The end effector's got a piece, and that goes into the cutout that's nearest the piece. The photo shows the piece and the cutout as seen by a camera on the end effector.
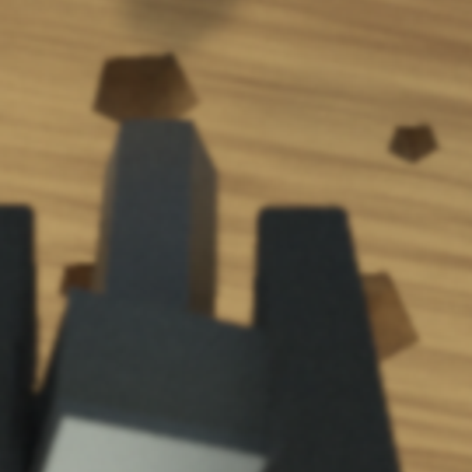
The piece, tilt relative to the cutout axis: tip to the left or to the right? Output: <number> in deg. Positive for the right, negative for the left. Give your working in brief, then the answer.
Tip at [159, 154]
30 mm back along its center line: [147, 364]
If it were straight, that would be at [157, 363]
The difference has a component of 9.7 px to the left
At about 10.64 px/mm, that's 9.7 / 10.64 = 0.9 mm
Its tail end leans asin(0.9 / 30) = 2° that way, so its tip points to the right
Answer: 2
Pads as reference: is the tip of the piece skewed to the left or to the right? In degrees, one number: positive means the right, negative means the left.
2
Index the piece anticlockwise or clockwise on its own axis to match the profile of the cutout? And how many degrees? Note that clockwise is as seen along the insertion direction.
2° anticlockwise
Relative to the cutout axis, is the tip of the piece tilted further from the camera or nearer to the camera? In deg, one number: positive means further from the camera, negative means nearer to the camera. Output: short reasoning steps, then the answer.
If it were straight, the piece would be seen about 40° from end-on
It's seen about 41° from end-on
Its tail end leans 41 - 40 = 1° further from the camera, so its tip points nearer to the camera
Answer: -1
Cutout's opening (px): [143, 93]
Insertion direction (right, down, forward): [0.01, -0.52, 0.85]
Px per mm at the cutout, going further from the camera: 6.7
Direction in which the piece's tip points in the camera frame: [0.04, -0.53, 0.85]
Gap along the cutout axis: 10.5 mm
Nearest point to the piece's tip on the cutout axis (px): [142, 150]
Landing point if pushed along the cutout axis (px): [160, 96]
